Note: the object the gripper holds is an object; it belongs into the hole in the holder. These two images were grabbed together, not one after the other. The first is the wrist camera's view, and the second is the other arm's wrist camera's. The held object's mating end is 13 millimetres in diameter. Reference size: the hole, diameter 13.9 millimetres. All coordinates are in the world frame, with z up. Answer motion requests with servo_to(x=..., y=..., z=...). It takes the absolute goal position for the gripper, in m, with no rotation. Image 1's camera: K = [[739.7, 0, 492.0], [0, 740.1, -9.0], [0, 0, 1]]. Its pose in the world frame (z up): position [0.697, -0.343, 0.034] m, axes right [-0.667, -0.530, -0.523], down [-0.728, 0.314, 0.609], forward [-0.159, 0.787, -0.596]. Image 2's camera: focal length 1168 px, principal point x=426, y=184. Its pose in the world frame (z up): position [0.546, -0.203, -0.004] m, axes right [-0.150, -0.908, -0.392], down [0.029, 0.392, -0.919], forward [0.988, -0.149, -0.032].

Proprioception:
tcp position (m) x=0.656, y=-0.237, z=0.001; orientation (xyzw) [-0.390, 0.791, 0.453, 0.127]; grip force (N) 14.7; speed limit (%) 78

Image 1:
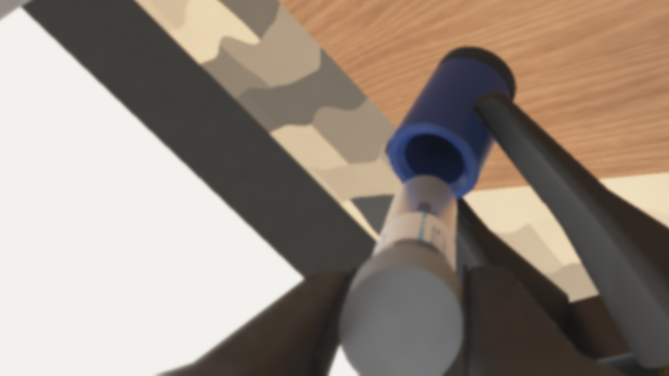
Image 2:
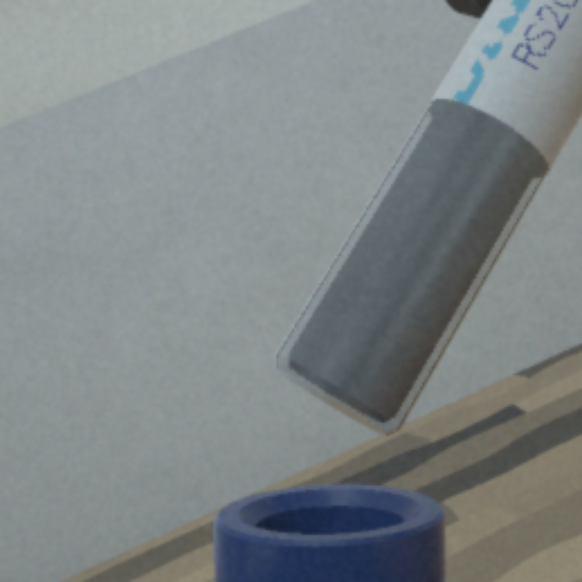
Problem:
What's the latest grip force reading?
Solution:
14.7 N
